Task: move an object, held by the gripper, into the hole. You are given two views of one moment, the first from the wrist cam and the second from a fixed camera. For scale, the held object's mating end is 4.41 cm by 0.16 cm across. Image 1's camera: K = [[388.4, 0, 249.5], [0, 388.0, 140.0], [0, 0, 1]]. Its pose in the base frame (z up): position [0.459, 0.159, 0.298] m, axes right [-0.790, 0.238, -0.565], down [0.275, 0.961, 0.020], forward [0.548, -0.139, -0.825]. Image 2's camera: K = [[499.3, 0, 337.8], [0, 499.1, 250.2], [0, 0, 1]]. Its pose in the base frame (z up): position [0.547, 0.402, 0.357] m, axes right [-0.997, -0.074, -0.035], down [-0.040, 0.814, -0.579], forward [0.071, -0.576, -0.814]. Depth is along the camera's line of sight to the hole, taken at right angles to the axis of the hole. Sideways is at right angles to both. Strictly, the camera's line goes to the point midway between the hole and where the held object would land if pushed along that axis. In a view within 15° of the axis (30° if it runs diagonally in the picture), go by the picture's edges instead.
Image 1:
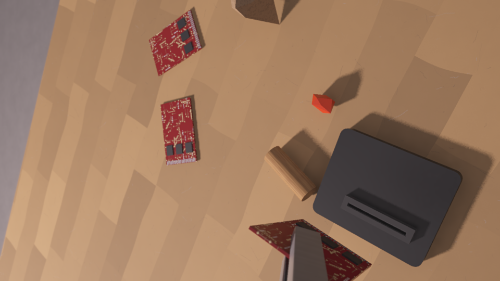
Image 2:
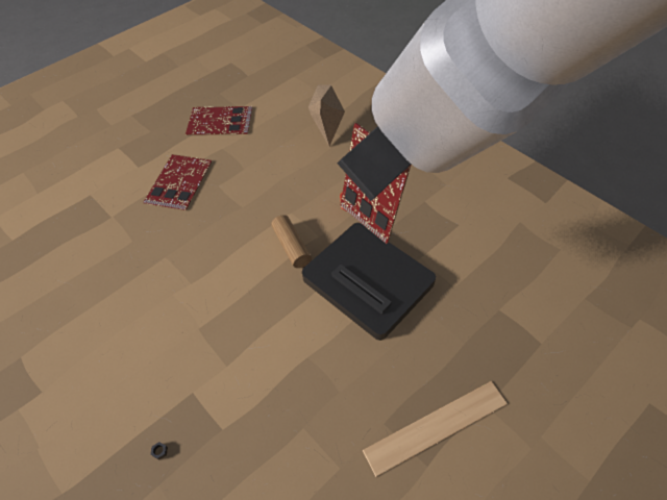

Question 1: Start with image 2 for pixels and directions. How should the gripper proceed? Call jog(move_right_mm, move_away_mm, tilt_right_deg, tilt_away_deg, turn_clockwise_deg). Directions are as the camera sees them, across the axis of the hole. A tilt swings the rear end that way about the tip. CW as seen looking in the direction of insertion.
jog(-1.6, -1.6, -9, -6, -4)
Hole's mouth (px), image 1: (375, 218)
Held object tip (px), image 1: (335, 241)
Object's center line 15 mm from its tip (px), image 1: (327, 244)
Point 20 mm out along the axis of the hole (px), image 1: (367, 224)
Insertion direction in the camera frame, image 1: [0.57, -0.02, 0.82]
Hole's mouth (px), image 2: (360, 286)
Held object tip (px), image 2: (363, 223)
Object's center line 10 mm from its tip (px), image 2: (365, 213)
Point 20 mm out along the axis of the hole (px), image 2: (360, 273)
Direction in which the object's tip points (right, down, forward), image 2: [-0.12, 0.66, 0.74]
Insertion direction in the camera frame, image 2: [0.03, 0.58, 0.81]
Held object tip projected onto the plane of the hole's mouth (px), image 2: (362, 285)
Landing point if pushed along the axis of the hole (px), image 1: (377, 216)
